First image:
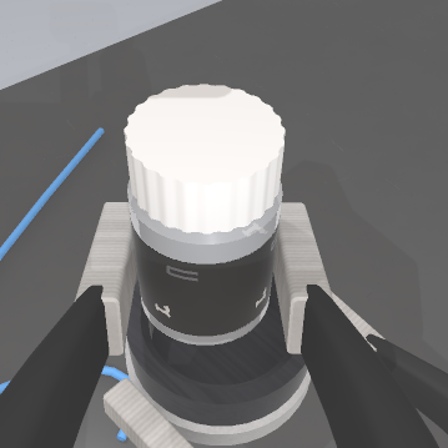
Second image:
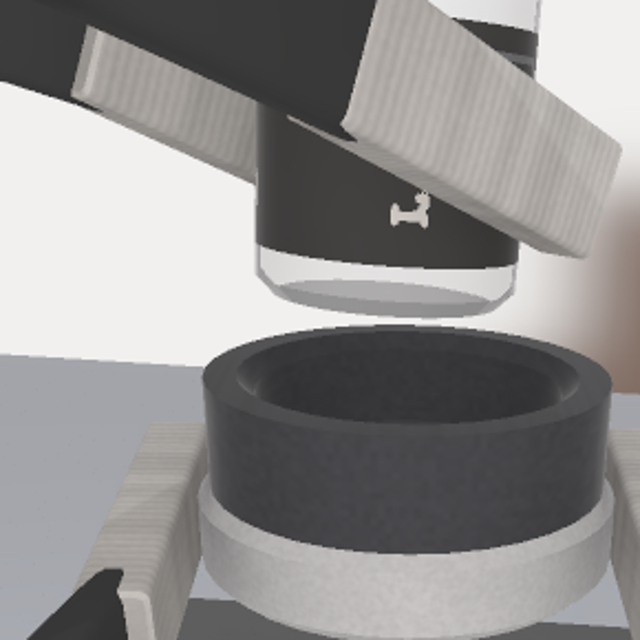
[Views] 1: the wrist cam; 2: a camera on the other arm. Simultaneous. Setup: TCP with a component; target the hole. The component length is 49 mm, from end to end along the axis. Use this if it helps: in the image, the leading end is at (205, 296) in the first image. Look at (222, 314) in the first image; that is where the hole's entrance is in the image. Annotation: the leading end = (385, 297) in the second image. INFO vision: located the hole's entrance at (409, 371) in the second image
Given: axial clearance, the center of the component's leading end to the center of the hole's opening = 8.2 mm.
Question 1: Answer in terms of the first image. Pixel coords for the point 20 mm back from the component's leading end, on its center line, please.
(205, 240)
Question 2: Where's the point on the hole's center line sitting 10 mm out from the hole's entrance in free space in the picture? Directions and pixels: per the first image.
(223, 292)
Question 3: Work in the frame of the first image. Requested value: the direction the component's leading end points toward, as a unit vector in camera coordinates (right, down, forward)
[-0.04, 0.63, 0.77]
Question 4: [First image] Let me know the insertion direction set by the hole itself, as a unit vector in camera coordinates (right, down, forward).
[-0.05, 0.57, 0.82]
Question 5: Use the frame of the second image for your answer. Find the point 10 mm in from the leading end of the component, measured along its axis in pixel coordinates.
(390, 210)
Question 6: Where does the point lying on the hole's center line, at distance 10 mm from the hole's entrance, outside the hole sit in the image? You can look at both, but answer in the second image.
(410, 287)
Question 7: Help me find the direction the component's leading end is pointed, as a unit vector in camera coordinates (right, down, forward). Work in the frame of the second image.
[-0.08, 0.93, 0.36]
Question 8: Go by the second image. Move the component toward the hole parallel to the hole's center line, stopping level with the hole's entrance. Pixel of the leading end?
(385, 364)
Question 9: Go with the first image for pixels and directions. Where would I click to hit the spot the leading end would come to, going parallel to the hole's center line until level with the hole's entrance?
(205, 314)
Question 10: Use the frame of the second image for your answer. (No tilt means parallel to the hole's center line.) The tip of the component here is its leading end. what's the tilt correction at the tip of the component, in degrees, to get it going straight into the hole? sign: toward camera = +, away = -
-3°
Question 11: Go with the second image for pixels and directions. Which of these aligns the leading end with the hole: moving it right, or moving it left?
right
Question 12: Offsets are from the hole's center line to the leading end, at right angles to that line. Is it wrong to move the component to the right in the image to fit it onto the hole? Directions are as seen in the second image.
No
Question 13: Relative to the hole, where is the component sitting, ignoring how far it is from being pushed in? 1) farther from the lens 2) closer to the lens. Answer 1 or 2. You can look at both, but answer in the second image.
1
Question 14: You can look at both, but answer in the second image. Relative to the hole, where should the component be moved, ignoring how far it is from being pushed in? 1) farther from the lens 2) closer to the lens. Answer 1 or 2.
2
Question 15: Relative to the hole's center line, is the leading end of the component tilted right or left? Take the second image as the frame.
left
